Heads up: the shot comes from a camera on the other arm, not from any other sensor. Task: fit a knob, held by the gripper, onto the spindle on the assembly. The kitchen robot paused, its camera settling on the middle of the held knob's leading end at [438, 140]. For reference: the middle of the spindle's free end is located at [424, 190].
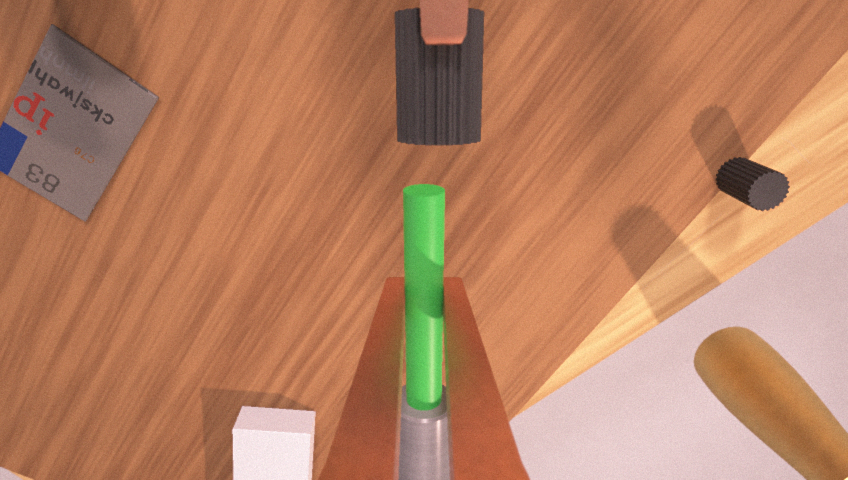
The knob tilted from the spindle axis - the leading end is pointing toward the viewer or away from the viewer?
Toward
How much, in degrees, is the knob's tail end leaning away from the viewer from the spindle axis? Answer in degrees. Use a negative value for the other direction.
6
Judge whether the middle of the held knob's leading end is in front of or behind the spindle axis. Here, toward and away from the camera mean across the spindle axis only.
Behind
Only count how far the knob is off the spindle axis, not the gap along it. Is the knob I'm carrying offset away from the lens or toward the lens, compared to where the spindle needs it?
It's offset away from the lens.
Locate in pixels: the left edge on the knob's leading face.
[400, 140]
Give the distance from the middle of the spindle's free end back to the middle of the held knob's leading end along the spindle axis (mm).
8.2
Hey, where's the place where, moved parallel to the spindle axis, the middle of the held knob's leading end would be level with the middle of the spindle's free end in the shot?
[438, 179]
